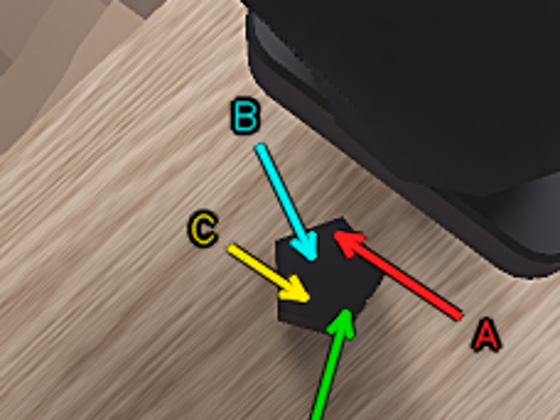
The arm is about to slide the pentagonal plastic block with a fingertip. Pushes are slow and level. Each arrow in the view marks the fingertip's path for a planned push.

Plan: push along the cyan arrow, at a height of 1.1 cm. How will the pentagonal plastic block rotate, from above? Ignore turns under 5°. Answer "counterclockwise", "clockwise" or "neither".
neither
